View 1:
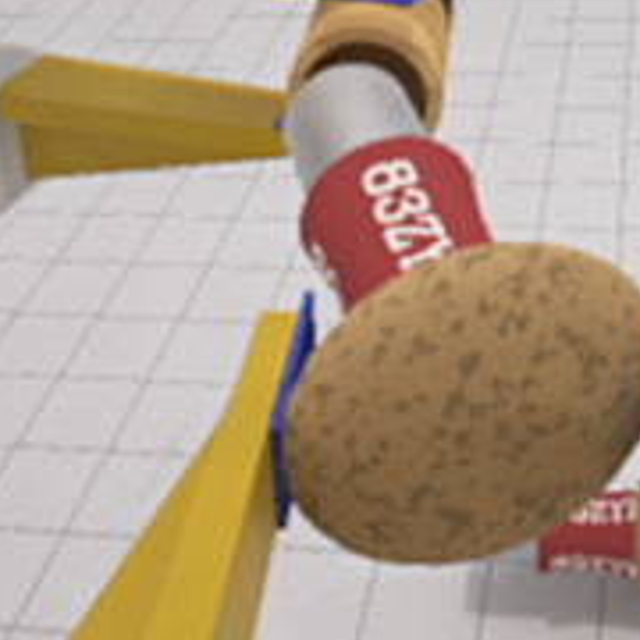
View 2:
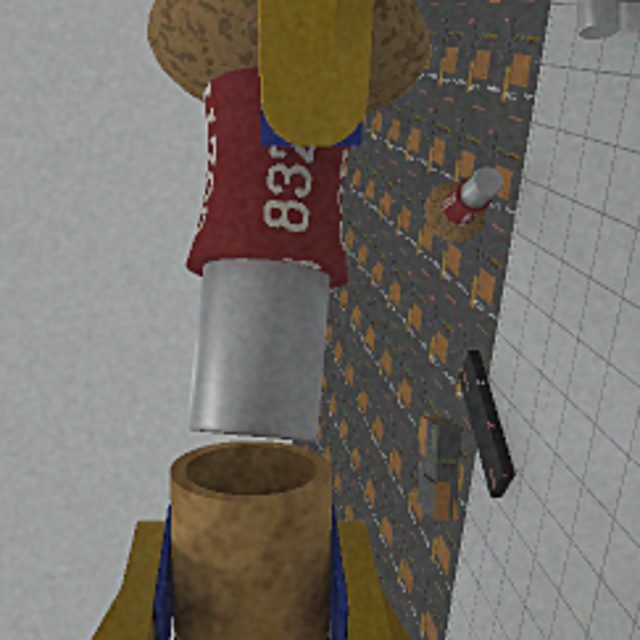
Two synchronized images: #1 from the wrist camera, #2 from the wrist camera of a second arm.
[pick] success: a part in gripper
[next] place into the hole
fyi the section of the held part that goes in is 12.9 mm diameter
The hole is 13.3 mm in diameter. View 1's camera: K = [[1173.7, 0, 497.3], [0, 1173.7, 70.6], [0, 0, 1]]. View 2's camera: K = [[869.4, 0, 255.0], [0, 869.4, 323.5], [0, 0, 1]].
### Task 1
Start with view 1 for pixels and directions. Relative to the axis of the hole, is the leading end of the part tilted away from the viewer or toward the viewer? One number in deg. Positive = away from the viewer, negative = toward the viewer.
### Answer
-1

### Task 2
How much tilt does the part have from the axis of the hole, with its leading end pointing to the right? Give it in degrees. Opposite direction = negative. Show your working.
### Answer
Leading end at (344, 117)
30 mm back along its center line: (435, 313)
If it were straight, that would be at (297, 295)
The difference has a component of 139.9 px to the right
At about 12.64 px/mm, that's 139.9 / 12.64 = 11.1 mm
Its tail end leans asin(11.1 / 30) = 22° that way, so its leading end points to the left
So: -22

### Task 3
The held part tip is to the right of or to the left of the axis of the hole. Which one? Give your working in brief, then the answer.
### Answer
Leading end at (344, 117), hole at (364, 99)
Gap along the axis ≈ 4.1 mm
Pushed straight in, it lands at (349, 99)
Its miss has a component of 14.5 px to the left
Scale that way ≈ 9.67 px/mm
Offset = 14.5 / 9.67 = 1.5 mm
So: left

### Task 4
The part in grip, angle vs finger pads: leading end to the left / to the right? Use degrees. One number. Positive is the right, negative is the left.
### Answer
-21
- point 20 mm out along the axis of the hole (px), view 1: (340, 200)
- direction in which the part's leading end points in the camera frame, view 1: [-0.35, -0.50, 0.80]
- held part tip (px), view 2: (251, 435)
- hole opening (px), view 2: (251, 468)
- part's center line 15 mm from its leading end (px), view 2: (265, 285)
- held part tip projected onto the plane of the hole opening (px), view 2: (251, 474)
